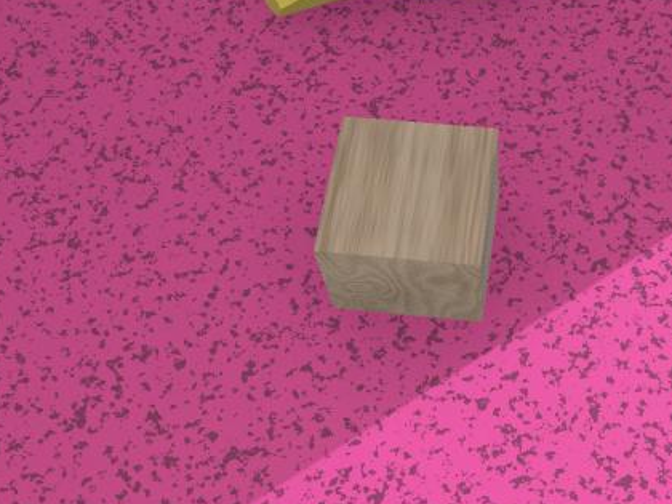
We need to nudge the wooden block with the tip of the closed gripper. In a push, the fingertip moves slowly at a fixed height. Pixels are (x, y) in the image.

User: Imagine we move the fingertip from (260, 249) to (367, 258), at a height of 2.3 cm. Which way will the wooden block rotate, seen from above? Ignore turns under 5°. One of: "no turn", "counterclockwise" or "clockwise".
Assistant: counterclockwise
